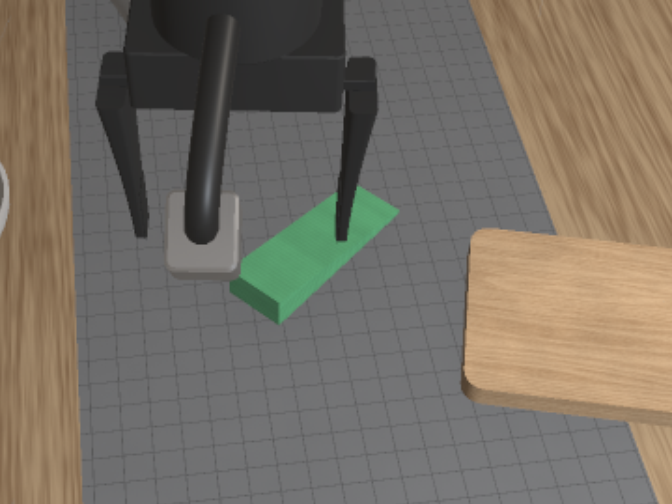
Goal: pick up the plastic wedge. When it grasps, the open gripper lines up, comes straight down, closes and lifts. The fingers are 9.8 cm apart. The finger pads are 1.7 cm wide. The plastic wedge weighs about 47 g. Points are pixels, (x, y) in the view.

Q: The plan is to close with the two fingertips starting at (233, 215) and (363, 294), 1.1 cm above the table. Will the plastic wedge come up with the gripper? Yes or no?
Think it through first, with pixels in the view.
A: Way in: clear.
The fingers overlap it by 0.5 cm from their tips.
Width at the pads: 3.7 cm
Once gripped, the pads press on it head-on.
Weight: about 47 g
Center of mass: (301, 257), 0.3 cm horizontally from the middle of where it's gripped
The pads can hold that.
Answer: Yes
